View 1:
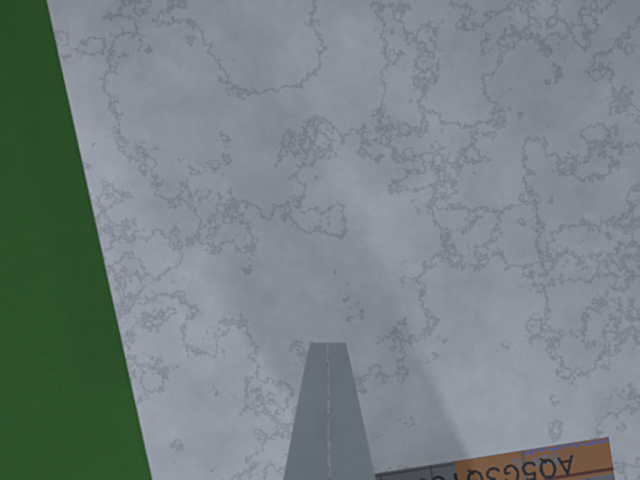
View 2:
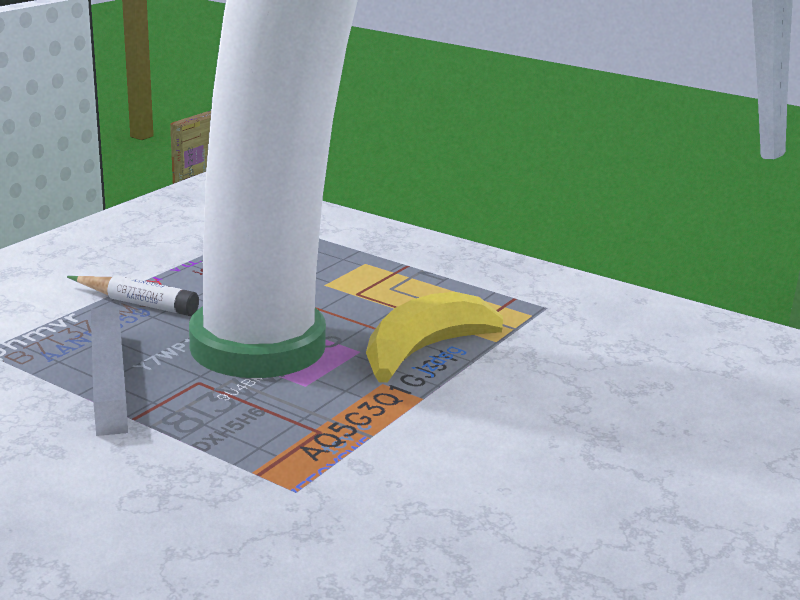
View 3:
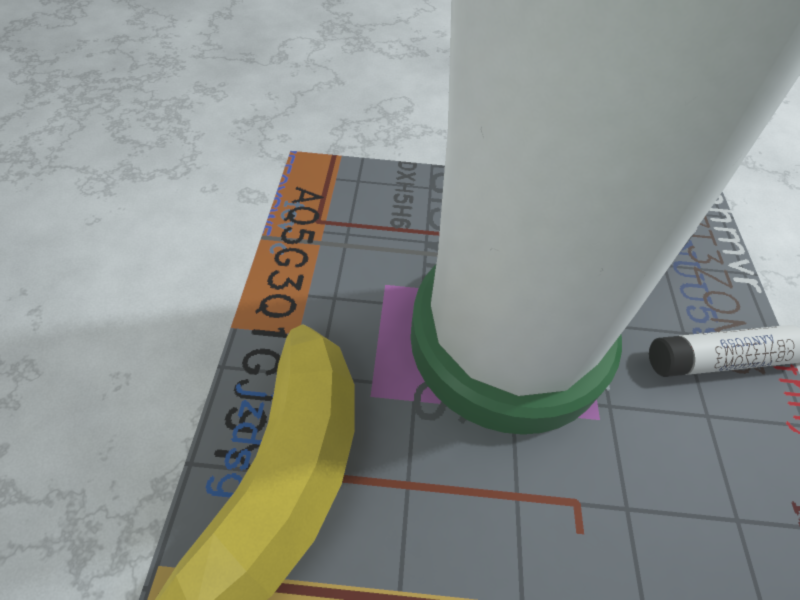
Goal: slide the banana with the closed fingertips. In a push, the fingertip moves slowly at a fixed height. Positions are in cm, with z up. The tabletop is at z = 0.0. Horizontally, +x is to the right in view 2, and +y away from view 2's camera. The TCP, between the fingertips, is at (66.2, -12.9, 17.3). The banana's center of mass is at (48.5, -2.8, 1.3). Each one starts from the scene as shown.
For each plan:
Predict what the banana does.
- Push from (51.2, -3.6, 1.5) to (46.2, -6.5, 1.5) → It slides, and turns clockwise by about 10° (seen from above).
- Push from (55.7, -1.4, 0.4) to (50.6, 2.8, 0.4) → It slides, and turns counterclockwise by about 40° (seen from above).
